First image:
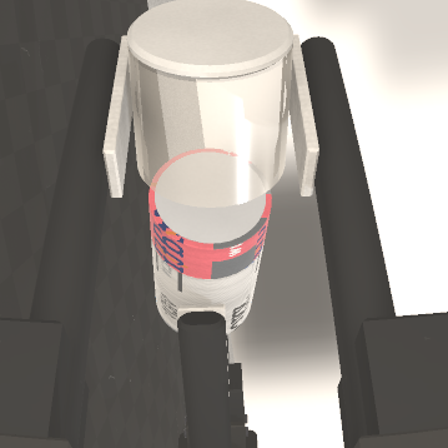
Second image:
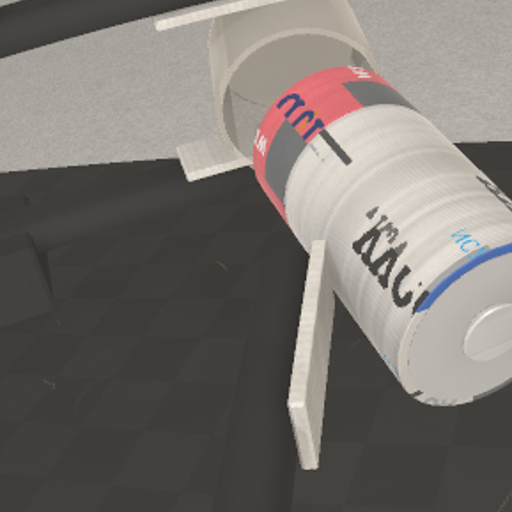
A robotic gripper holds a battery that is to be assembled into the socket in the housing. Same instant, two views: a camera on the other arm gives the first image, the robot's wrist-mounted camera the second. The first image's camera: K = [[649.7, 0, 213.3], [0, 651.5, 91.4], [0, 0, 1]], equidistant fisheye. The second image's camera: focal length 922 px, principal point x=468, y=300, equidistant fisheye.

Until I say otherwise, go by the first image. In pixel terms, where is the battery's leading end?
x=210, y=195
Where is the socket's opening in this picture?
x=211, y=158
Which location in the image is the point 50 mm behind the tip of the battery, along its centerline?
x=204, y=281
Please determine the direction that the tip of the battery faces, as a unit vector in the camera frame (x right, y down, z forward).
[0.04, -0.69, -0.72]
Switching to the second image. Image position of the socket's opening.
x=301, y=106
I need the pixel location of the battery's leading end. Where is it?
x=329, y=139
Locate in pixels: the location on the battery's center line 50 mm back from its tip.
x=456, y=287
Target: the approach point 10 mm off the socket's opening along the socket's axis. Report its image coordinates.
x=308, y=129
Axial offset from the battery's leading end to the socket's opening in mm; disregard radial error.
15 mm
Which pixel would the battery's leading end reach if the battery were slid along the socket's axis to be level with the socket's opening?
x=318, y=104
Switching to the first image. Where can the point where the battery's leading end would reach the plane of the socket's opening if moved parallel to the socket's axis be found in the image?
x=209, y=150
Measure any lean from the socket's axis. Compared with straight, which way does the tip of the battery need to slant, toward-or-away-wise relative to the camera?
Away from the camera
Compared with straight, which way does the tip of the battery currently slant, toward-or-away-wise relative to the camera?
Toward the camera
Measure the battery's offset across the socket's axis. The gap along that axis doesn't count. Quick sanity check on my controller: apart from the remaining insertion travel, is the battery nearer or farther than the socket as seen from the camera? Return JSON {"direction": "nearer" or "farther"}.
{"direction": "farther"}
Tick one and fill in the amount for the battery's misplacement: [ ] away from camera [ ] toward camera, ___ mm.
Away from camera, 3 mm
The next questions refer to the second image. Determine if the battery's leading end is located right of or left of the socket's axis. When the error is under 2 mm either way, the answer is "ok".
right
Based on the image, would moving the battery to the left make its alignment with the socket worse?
No
